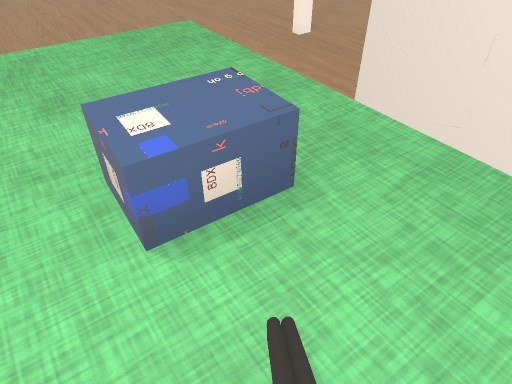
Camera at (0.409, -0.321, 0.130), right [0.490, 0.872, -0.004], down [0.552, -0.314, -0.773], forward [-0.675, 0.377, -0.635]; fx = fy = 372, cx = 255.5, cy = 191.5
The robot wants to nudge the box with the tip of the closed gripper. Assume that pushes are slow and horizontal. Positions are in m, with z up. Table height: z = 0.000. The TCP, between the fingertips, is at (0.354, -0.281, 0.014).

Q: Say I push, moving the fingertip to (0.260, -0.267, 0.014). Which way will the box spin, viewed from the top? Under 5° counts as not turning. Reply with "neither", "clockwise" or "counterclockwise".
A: neither

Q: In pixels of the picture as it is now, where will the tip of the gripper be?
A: (206, 174)

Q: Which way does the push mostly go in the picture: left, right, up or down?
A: up

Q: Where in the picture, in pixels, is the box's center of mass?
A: (194, 148)

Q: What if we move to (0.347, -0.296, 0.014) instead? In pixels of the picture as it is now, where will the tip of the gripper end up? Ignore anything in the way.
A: (230, 335)

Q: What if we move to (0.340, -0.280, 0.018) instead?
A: (263, 291)

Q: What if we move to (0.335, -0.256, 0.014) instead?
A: (308, 263)

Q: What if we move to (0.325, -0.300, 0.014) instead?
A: (195, 292)
